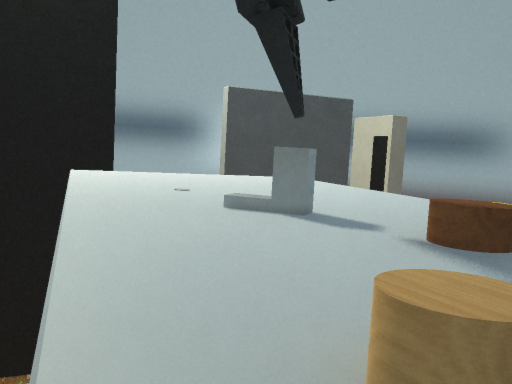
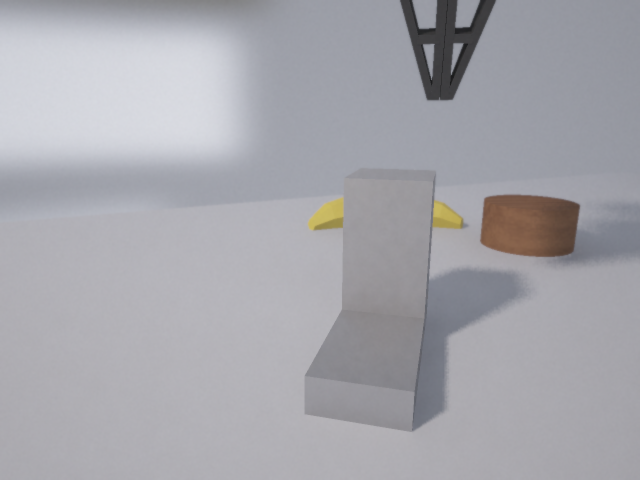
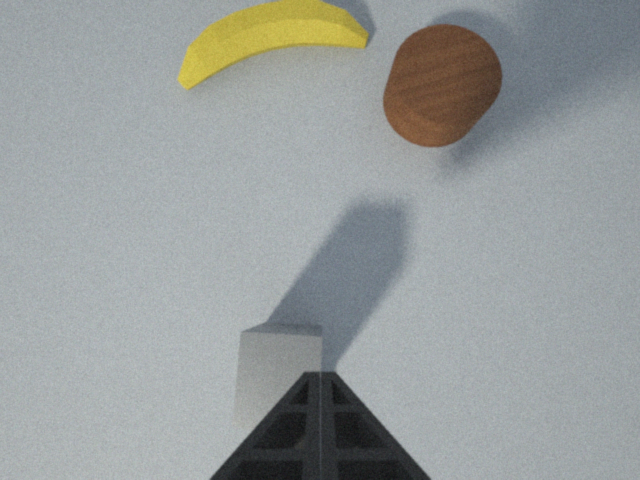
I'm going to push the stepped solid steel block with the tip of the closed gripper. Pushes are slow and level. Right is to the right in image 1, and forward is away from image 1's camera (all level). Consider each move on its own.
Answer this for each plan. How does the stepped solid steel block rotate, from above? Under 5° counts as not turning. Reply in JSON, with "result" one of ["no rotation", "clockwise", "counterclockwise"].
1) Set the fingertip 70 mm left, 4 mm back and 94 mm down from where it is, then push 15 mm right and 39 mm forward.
{"result": "clockwise"}
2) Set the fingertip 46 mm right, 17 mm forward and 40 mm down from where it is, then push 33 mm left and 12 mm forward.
{"result": "counterclockwise"}
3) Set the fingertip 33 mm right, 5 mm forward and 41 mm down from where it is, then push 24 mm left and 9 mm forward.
{"result": "no rotation"}
